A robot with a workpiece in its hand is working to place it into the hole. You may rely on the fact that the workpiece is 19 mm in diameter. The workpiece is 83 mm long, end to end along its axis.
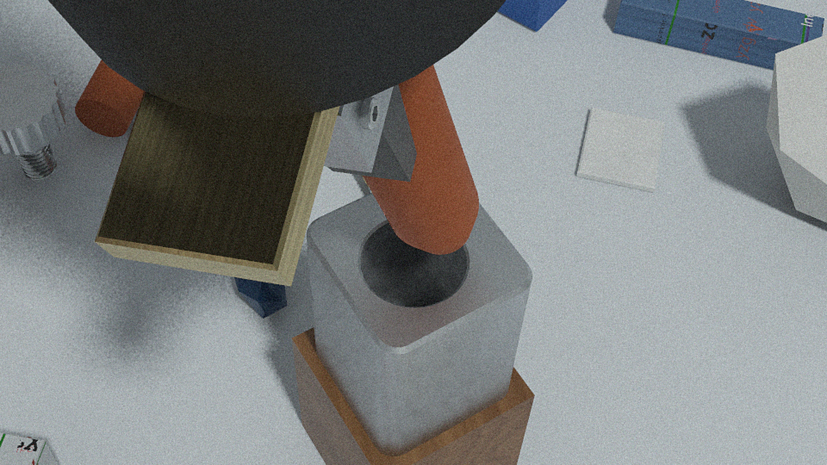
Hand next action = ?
Tilt the workpiece's top 11.4° right and 14.4° away from the camera, pivoting on its tip. Shift the workpiece 0.56 cm left and 0.35 cm towards the camera. Then push it straight in.
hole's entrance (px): [413, 259]
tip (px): [442, 226]
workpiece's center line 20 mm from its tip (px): [425, 189]
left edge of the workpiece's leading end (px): [412, 226]
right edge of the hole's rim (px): [467, 263]
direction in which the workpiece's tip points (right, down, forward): [0.19, 0.36, 0.92]
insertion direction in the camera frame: [-0.03, 0.57, 0.82]
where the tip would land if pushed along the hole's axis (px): [440, 248]
